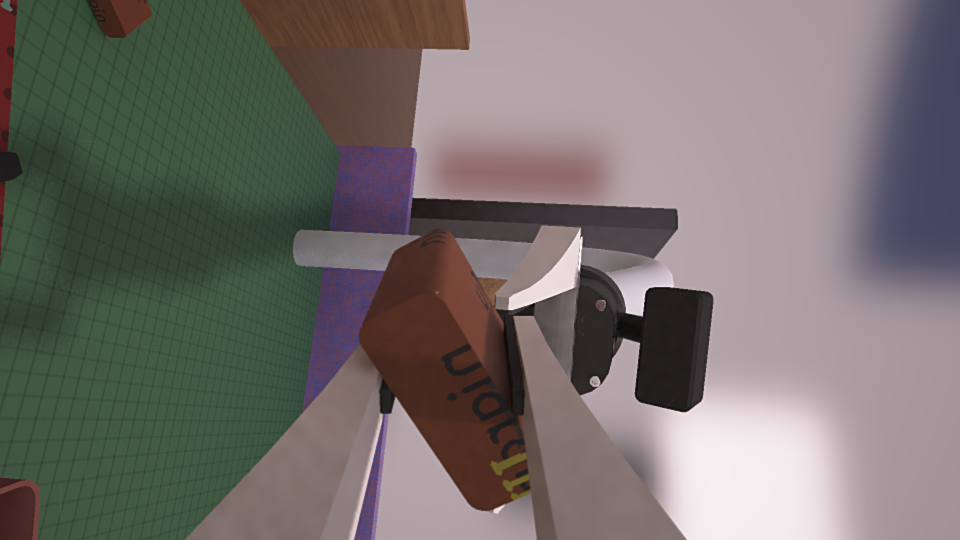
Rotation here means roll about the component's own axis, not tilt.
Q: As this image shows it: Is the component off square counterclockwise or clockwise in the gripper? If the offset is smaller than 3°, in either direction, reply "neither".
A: Counterclockwise
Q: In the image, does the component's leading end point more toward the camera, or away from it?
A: Away
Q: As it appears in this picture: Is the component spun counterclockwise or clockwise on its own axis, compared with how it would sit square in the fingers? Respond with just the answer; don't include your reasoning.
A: Counterclockwise
